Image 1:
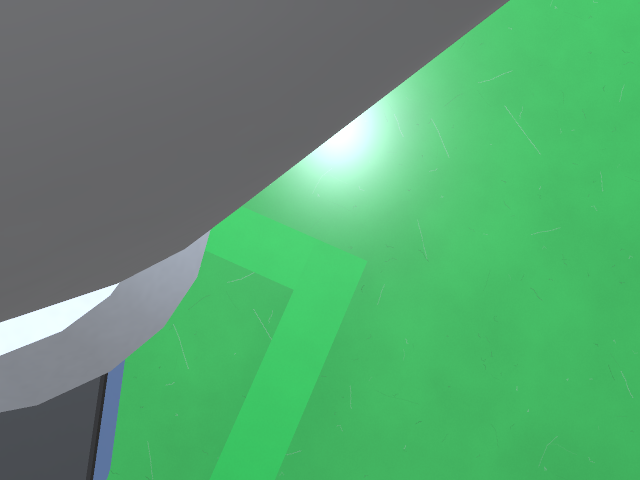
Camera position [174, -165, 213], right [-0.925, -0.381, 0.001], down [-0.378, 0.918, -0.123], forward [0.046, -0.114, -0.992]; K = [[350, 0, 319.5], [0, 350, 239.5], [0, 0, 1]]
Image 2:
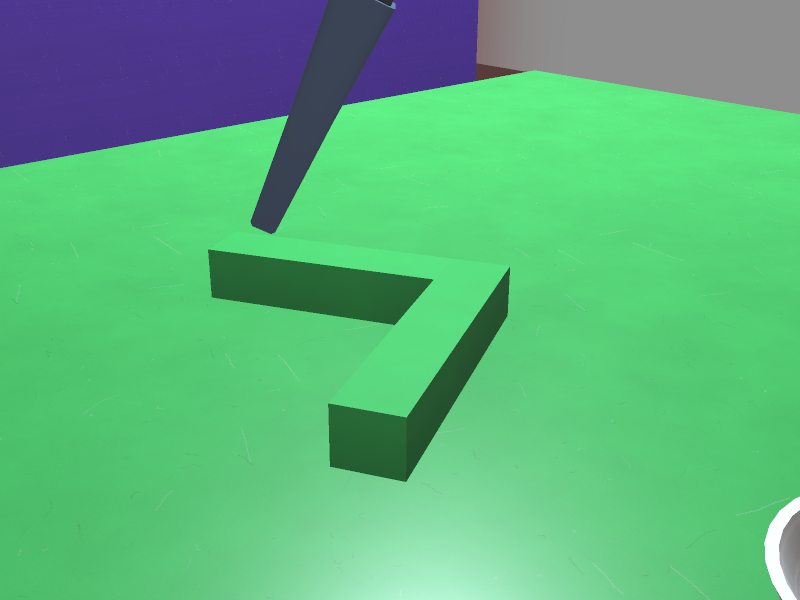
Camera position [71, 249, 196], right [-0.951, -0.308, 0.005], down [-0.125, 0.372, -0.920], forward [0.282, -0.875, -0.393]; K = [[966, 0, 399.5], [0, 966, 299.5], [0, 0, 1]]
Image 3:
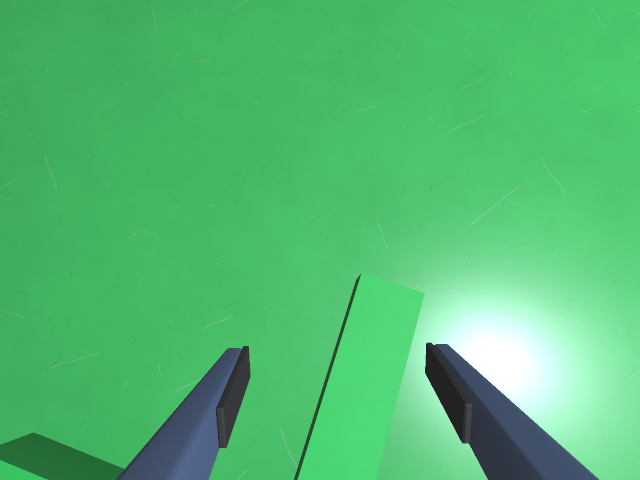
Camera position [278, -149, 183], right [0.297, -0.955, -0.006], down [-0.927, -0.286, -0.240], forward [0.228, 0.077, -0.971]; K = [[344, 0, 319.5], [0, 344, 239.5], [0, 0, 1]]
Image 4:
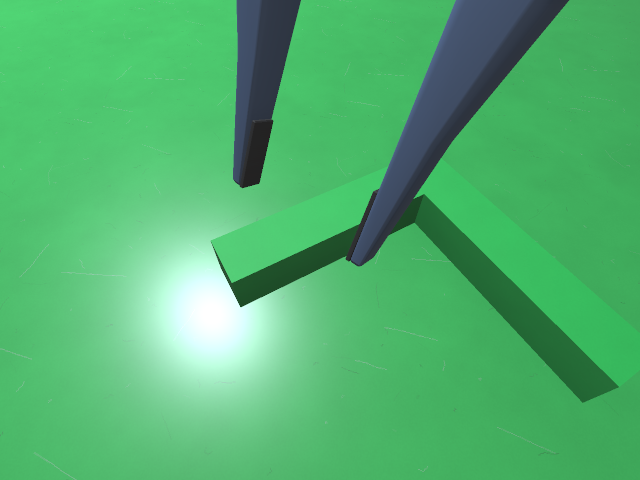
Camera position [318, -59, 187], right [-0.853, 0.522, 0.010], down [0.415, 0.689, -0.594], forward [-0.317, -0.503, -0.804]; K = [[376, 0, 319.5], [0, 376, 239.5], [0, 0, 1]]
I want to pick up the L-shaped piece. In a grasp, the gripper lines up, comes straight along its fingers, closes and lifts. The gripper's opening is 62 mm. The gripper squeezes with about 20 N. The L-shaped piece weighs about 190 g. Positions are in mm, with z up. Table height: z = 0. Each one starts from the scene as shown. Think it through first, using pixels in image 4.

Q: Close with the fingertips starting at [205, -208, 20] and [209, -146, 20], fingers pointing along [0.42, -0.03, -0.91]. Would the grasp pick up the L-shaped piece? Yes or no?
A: Open fingertips: [346, 162] and [400, 229]
Their height above the table: 20 mm
Way in: clear.
The fingers overlap it by 10 mm from their tips.
Width at the pads: 29 mm
Once gripped, the pads press on it head-on.
Weight: about 190 g
Center of mass: [417, 244]
The pads can hold that.
Answer: Yes

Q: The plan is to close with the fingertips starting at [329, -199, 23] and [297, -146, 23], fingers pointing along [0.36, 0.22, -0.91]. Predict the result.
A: Open fingertips: [161, 249] and [259, 298]
Their height above the table: 23 mm
Way in: clear.
The fingers overlap it by 6 mm from their tips.
They meet a corner or a slope.
That's too steep for friction to hold.
Answer: It slips out as the fingers close.

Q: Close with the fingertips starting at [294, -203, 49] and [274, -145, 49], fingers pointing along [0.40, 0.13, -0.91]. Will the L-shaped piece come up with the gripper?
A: Open fingertips: [210, 185] and [300, 250]
Their height above the table: 49 mm
Way in: clear.
Between the pads: nothing. They close 22 mm short of it.
Answer: No.
